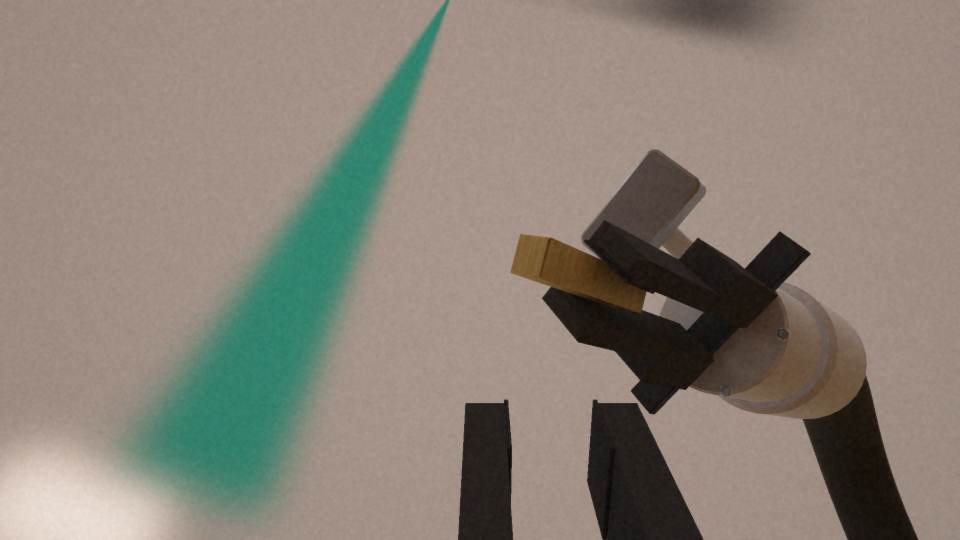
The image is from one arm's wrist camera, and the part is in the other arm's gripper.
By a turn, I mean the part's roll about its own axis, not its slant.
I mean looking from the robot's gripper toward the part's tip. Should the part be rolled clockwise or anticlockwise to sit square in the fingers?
Anticlockwise
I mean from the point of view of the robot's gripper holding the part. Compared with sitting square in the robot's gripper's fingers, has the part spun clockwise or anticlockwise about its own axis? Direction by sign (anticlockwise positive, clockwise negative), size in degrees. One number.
-31
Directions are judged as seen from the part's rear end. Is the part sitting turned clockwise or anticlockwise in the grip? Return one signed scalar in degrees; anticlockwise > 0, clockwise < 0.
-31
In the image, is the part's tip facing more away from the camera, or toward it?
Toward
